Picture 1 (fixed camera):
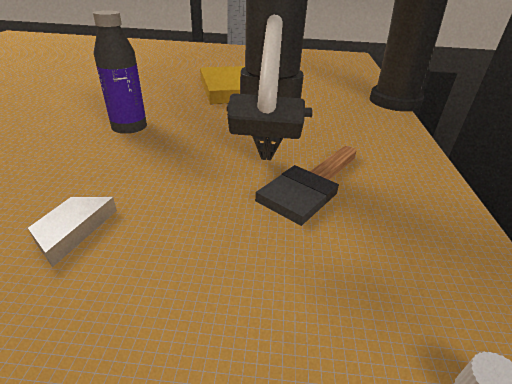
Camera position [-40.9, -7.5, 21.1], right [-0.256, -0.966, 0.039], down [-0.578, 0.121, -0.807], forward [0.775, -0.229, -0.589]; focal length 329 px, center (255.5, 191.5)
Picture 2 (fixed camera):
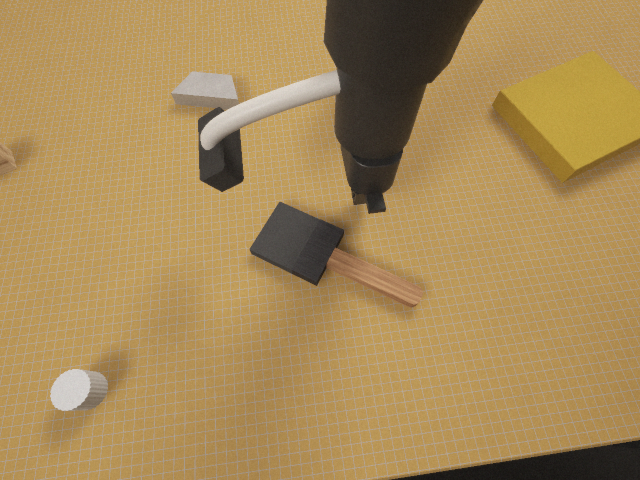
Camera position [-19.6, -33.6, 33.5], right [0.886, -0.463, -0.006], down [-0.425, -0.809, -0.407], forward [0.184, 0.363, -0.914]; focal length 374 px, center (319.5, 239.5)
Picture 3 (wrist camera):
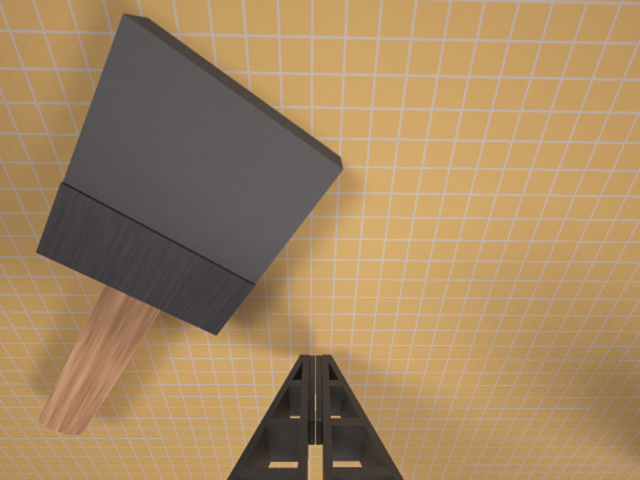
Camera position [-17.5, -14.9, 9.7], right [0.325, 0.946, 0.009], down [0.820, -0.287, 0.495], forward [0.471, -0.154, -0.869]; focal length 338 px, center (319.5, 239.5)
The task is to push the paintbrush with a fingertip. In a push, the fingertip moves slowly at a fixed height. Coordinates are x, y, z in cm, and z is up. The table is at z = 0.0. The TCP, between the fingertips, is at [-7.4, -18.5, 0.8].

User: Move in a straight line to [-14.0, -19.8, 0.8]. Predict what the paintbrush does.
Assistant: It slides, and turns counterclockwise by about 20° (seen from above).

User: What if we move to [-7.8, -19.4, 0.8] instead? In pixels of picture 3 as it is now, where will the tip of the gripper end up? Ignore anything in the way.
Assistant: [290, 365]

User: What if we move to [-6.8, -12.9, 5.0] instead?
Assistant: [528, 466]

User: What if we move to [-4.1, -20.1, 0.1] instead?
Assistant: [307, 409]
